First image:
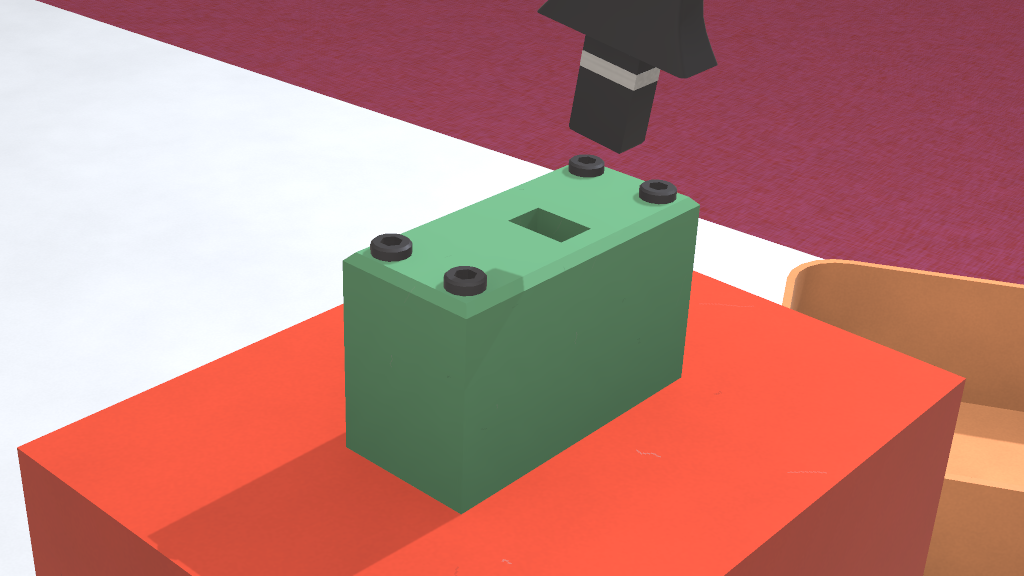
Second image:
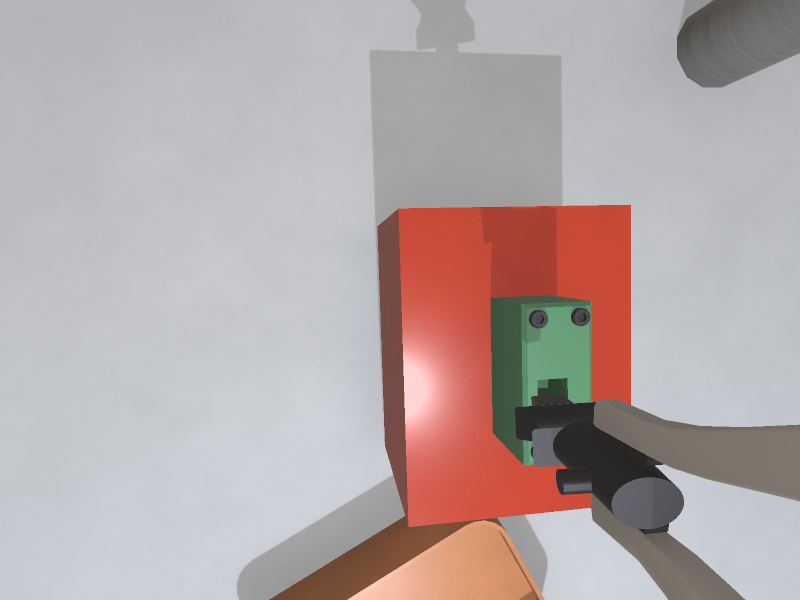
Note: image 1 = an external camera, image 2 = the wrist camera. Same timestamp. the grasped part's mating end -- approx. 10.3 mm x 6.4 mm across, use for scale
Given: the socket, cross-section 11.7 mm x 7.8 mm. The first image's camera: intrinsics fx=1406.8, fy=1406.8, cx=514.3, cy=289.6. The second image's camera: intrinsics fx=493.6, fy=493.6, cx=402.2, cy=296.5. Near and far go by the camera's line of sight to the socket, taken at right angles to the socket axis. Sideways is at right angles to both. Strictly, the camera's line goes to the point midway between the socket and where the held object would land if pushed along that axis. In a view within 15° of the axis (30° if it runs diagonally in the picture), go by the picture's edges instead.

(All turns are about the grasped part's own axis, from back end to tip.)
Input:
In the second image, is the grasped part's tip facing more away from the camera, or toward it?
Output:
Away
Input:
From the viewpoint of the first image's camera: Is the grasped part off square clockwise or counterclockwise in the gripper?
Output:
Counterclockwise
